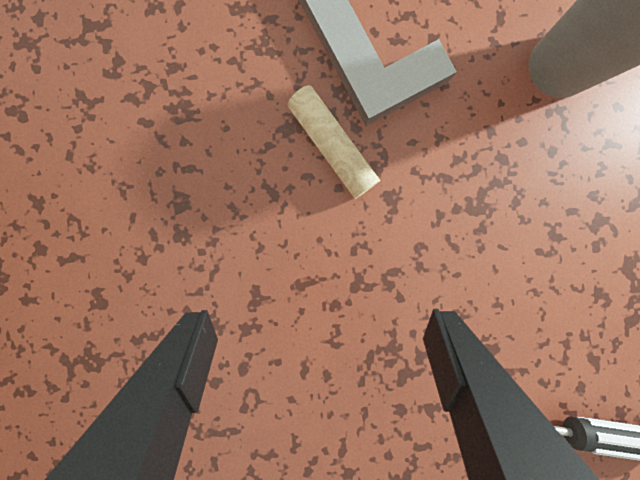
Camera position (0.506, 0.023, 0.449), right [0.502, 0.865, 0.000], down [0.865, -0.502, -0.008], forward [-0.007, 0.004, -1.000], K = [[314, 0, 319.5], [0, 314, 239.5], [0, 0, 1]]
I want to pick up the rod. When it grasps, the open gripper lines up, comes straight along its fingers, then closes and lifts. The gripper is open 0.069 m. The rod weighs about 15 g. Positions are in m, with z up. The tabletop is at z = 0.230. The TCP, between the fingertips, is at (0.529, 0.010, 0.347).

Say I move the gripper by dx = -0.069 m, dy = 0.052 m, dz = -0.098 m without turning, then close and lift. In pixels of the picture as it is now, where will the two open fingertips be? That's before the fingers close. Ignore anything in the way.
(282, 149) and (391, 149)

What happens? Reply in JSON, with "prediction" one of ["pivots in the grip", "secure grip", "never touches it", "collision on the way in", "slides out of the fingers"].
{"prediction": "slides out of the fingers"}
